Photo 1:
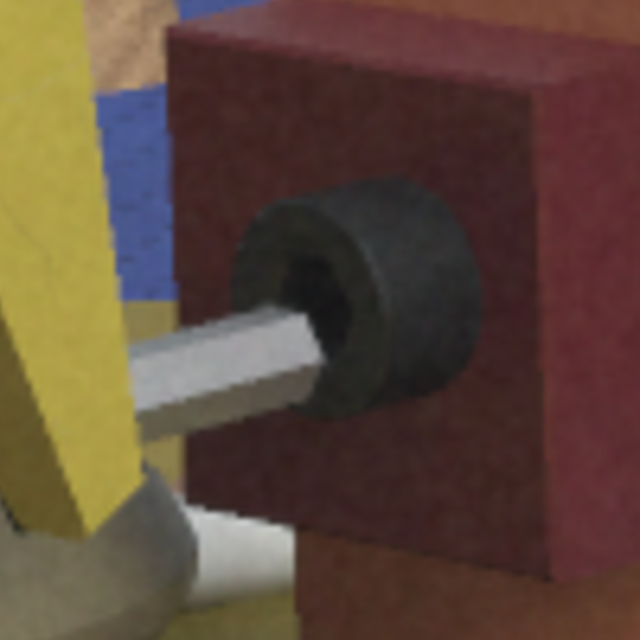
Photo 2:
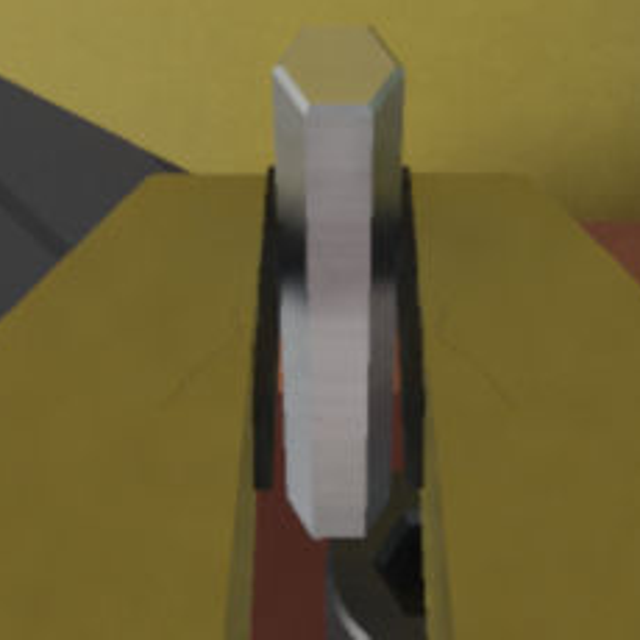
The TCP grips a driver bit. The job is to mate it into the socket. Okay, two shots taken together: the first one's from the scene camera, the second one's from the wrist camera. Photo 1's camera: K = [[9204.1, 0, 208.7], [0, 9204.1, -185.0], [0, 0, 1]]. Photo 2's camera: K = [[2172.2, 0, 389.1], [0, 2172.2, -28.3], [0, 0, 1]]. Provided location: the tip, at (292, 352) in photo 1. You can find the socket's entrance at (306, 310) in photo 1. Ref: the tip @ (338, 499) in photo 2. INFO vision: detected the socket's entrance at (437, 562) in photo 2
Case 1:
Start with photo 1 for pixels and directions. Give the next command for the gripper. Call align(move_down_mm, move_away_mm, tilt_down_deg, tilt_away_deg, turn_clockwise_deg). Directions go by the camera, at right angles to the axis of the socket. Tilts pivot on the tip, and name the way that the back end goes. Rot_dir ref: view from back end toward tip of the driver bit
align(-2.1, 5.5, 0, 0, 0)
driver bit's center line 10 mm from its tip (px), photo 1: (168, 385)
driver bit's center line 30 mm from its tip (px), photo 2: (338, 191)
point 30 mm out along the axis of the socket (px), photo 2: (458, 282)
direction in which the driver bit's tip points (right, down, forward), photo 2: [-0.02, 0.66, 0.75]
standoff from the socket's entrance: 7.2 mm
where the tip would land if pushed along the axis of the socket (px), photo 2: (338, 557)
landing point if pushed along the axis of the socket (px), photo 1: (378, 329)
